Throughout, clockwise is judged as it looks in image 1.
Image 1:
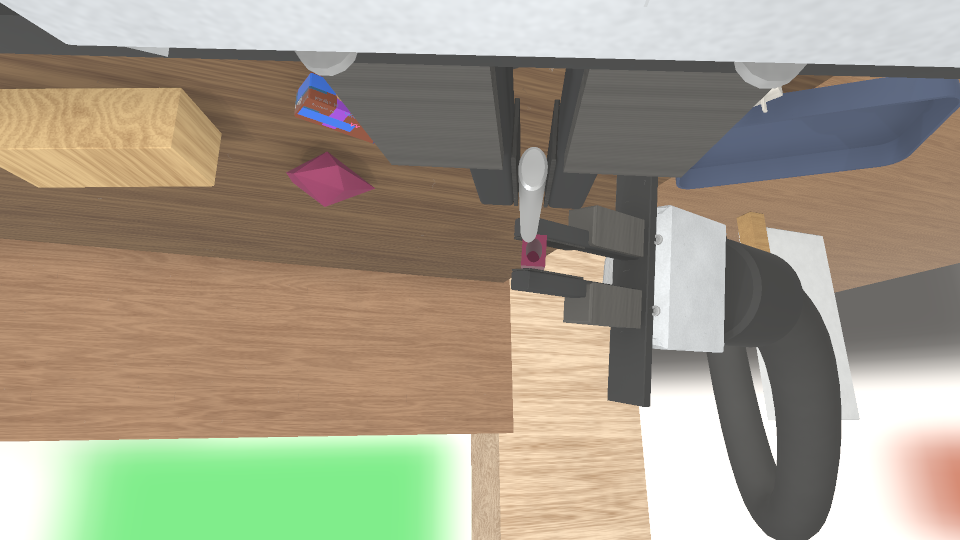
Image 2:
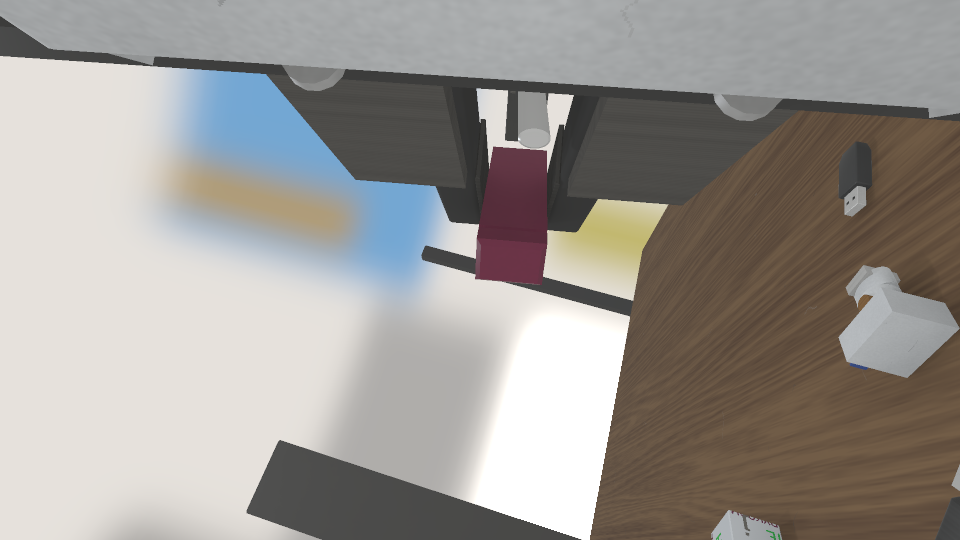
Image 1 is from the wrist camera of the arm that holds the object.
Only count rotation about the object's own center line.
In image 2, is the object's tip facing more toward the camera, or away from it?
toward

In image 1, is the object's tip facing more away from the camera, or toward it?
away
